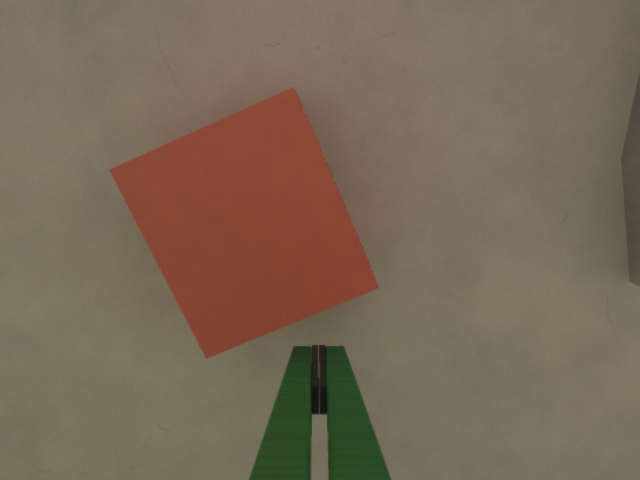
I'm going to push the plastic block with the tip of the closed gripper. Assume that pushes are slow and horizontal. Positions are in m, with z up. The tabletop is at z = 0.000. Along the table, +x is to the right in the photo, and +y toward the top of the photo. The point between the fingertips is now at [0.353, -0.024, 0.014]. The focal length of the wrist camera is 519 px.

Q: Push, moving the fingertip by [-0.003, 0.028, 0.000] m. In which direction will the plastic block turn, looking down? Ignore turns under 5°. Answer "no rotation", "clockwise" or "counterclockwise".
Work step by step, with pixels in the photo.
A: The push goes from [318, 357] to [308, 273].
In the photo, it goes mostly up.
The center of mass is at [254, 220].
The push's line passes right of the center of mass.
Pushing up, right of the center of mass, turns it counterclockwise.
Answer: counterclockwise
